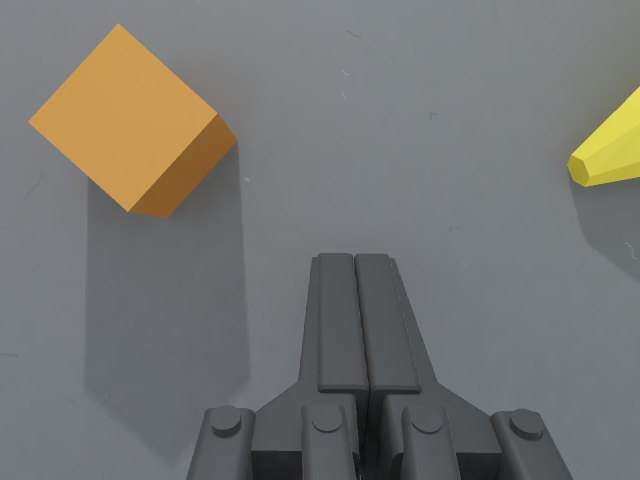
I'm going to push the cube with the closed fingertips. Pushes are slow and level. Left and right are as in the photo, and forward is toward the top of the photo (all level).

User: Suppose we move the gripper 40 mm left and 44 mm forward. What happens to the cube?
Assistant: It slides, and turns counterclockwise by about 40° (seen from above).
